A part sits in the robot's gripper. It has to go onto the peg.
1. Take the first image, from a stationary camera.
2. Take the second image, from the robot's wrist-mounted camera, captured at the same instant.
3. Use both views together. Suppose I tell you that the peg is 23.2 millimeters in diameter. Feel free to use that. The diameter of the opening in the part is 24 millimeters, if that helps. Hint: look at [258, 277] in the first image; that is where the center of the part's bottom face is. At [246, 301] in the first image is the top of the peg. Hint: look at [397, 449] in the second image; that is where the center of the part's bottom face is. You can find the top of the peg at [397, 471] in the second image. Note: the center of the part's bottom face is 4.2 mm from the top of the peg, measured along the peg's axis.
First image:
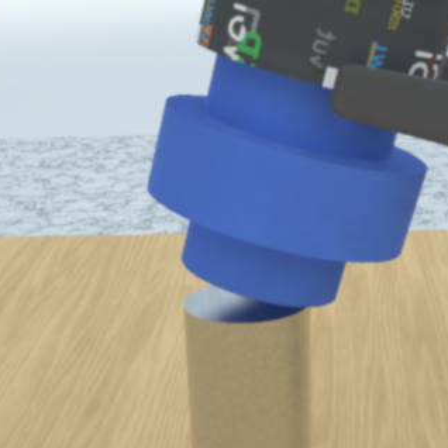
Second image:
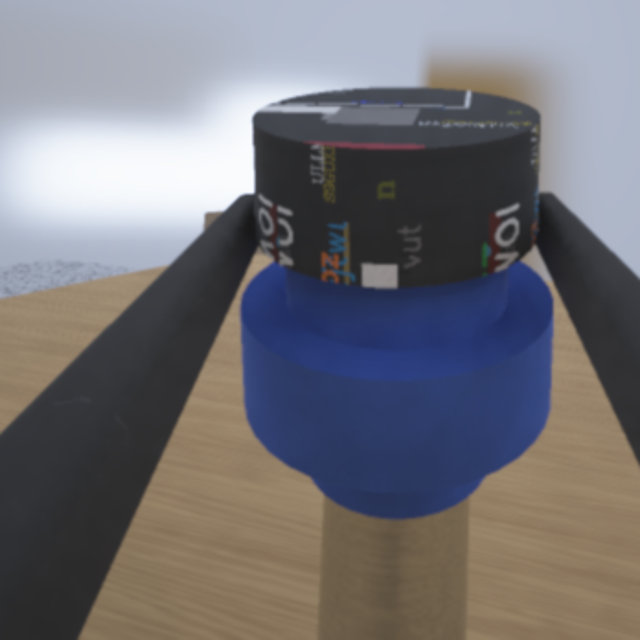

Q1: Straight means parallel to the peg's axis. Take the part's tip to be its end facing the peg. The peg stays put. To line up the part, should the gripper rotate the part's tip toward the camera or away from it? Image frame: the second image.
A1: Rotate the tip 16.0° toward the camera.

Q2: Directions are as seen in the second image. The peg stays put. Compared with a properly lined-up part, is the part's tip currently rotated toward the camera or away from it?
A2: The tip is rotated 16.0° away from the camera.

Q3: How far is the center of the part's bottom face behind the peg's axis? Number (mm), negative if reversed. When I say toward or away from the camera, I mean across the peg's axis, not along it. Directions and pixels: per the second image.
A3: -2.3

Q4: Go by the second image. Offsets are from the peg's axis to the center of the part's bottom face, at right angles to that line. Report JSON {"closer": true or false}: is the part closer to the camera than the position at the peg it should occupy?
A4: {"closer": true}
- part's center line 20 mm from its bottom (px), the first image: [287, 169]
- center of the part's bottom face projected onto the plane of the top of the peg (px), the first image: [259, 299]
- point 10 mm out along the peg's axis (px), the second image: [399, 405]
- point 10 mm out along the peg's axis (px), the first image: [244, 247]
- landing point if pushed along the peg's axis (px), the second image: [396, 477]

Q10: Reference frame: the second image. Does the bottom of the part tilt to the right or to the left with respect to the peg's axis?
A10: right
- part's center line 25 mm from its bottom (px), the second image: [397, 300]
